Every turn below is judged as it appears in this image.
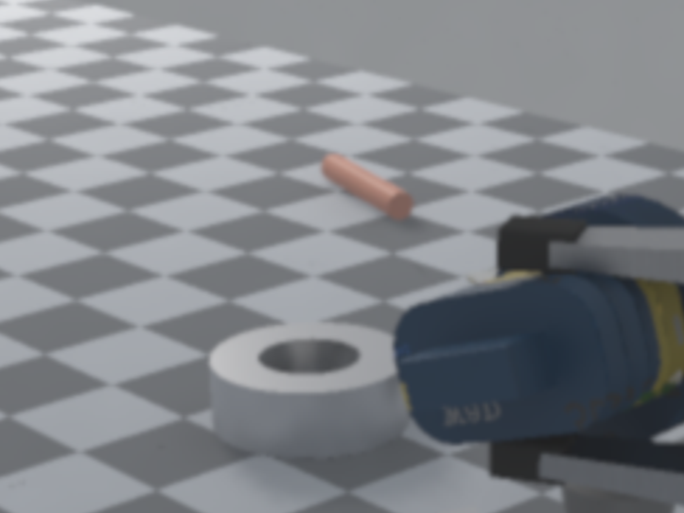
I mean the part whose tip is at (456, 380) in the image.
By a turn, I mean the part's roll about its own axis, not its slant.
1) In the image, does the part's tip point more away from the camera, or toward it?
toward
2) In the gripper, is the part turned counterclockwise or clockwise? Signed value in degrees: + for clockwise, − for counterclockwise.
-19
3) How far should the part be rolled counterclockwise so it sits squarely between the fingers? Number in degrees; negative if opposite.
-19
